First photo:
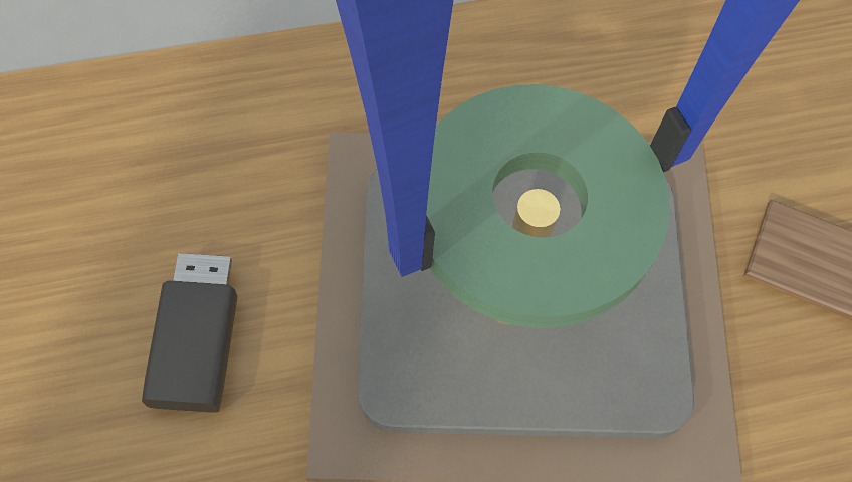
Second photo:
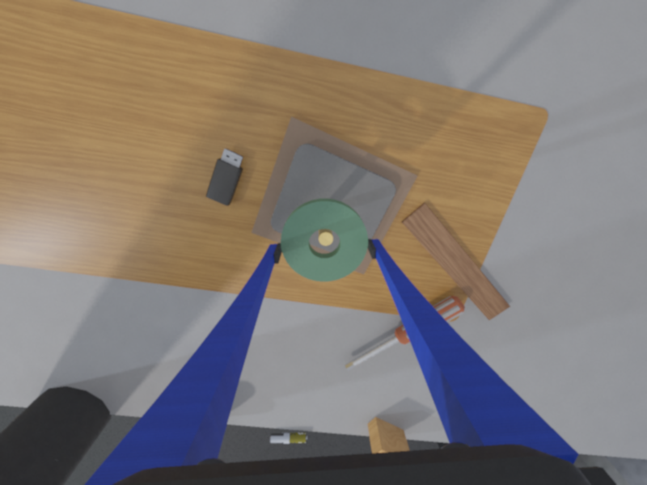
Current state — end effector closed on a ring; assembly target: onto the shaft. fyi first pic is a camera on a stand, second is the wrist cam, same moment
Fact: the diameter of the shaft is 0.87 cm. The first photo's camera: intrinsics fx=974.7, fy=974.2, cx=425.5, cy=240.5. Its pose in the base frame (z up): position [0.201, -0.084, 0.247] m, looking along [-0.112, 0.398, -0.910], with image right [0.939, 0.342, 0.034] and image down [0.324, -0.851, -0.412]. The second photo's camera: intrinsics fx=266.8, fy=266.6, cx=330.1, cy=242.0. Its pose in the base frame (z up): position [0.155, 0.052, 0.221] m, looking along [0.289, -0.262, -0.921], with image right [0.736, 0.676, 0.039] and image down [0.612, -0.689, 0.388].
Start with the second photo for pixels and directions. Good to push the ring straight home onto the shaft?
Yes. It's lined up and straight, so slide it straight on.

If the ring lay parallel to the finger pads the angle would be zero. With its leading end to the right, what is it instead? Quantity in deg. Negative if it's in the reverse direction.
0.0
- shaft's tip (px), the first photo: (538,207)
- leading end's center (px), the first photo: (535,209)
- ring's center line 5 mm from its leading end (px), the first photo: (538,198)
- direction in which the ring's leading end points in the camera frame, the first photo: [-0.03, 0.41, 0.91]
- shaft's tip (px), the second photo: (325,239)
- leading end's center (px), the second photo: (324,239)
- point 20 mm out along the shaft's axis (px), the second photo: (326,253)
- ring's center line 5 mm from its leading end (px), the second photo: (324,242)
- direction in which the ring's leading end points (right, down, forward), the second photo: [-0.04, -0.39, 0.92]
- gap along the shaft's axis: 0.2 mm
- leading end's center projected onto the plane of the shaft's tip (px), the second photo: (324,239)
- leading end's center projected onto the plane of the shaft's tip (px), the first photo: (535,210)
